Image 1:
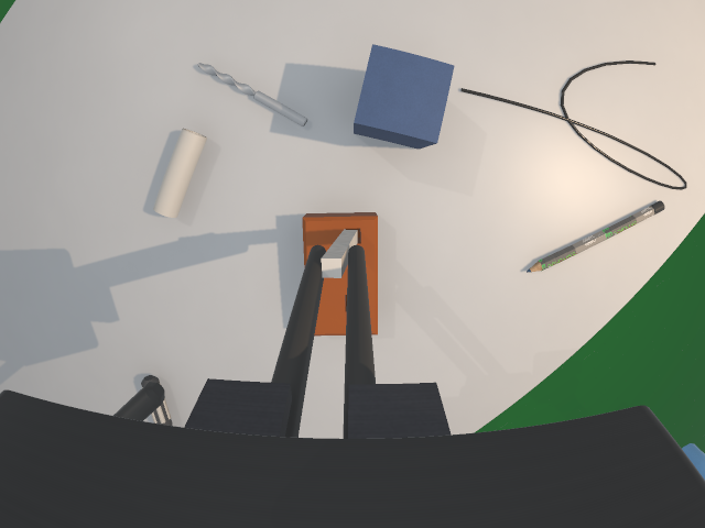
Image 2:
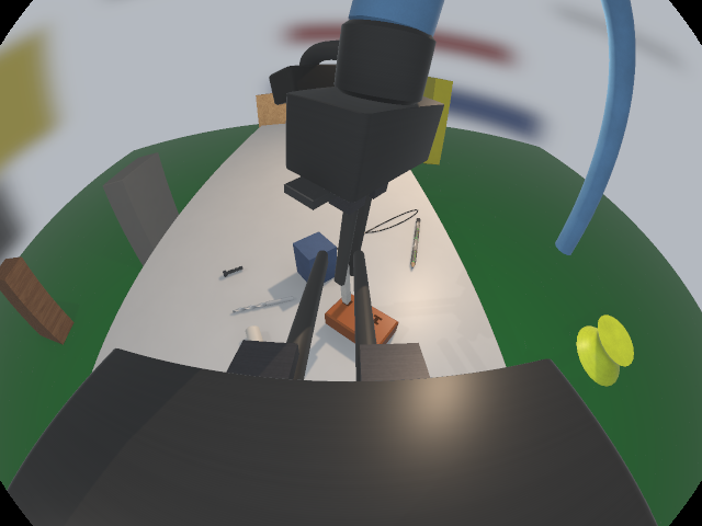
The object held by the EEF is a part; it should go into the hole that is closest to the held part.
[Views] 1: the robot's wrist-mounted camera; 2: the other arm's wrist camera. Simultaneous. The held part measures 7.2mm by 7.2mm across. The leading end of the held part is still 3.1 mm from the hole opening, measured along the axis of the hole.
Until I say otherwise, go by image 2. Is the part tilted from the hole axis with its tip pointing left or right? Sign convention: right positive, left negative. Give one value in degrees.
3
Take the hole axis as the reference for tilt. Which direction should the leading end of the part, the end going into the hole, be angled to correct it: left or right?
left
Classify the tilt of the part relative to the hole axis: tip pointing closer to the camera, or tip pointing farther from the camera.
farther
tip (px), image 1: (350, 236)
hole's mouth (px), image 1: (352, 236)
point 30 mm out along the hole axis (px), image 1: (352, 247)
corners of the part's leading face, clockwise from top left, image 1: (343, 229), (357, 229), (357, 243), (343, 242)
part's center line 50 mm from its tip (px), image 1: (337, 257)
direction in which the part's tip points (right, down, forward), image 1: [0.10, -0.24, 0.97]
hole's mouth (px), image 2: (347, 302)
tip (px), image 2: (346, 300)
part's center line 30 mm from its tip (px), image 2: (345, 284)
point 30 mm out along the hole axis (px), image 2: (348, 284)
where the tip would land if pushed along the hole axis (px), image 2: (346, 302)
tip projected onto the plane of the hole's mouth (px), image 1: (350, 235)
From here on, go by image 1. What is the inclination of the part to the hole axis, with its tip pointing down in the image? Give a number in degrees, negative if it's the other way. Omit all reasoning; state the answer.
0
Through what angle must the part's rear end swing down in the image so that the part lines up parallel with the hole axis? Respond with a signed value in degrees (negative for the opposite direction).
0
